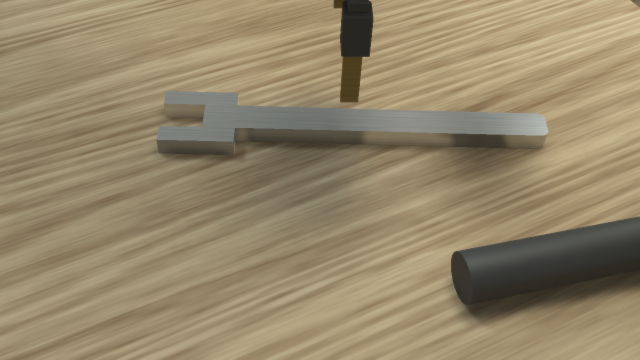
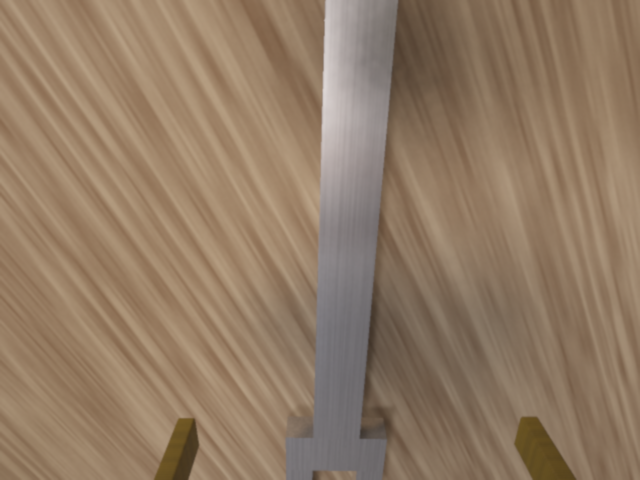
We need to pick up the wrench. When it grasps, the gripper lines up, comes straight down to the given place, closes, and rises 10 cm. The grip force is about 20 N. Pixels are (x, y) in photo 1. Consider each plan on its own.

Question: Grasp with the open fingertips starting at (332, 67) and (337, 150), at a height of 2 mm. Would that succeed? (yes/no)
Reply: yes

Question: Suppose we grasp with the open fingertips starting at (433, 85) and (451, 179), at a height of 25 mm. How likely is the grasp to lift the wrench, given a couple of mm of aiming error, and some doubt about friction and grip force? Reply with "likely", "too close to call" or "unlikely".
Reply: unlikely

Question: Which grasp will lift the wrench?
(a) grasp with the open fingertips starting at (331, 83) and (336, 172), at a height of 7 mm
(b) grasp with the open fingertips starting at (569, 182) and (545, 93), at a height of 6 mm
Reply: (a)

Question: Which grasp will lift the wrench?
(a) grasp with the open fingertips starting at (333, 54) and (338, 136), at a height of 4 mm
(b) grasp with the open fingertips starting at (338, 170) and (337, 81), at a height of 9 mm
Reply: (b)

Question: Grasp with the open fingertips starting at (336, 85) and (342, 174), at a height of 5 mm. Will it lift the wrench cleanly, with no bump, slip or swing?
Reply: Yes

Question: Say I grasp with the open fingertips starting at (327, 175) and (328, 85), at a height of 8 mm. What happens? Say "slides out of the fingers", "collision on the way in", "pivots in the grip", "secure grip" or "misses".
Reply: secure grip
